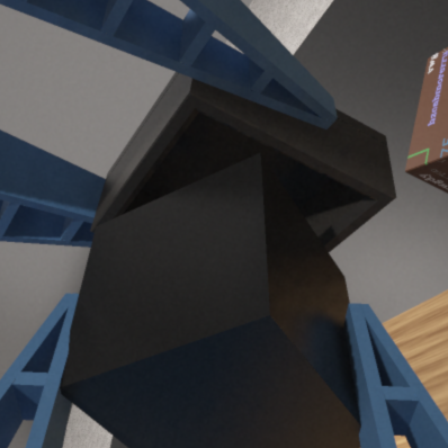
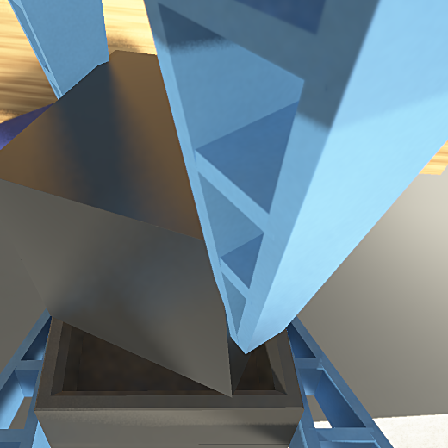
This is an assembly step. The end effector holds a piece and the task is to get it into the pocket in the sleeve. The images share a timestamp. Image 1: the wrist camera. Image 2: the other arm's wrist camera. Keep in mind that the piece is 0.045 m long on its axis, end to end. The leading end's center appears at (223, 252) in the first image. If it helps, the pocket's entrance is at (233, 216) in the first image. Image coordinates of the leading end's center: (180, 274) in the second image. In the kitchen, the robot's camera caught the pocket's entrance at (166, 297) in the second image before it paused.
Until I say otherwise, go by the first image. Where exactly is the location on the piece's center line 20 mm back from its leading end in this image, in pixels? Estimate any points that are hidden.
(222, 314)
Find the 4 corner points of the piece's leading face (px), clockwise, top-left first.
(96, 226), (260, 152), (344, 276), (194, 329)
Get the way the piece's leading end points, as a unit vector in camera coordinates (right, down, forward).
[0.04, -0.60, 0.80]
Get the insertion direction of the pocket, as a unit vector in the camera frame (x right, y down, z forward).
[0.10, -0.68, 0.72]
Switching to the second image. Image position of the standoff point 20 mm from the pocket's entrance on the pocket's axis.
(166, 246)
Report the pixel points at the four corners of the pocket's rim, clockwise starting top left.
(85, 230), (247, 228), (276, 386), (60, 387)
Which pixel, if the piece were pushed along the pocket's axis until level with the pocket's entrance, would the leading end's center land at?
(179, 297)
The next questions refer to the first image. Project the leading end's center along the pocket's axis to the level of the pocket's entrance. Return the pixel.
(225, 223)
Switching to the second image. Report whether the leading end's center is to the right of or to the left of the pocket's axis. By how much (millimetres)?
3 mm right
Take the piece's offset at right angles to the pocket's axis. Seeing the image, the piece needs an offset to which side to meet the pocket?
The left
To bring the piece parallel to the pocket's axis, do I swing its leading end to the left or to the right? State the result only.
Left
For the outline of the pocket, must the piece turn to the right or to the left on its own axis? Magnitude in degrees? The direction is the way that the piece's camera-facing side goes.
29 degrees right
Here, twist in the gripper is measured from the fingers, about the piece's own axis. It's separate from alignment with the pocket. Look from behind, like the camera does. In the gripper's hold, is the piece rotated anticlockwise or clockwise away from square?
It's rotated anticlockwise by 32 degrees.
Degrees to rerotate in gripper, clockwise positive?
+32°
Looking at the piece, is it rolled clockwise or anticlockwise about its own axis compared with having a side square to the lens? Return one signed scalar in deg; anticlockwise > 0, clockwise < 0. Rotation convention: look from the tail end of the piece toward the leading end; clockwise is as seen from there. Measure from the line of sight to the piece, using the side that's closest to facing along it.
-35
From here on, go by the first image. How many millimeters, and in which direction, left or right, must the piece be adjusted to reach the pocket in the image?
2 mm, right
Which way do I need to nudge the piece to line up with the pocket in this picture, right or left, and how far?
Right, 2 mm
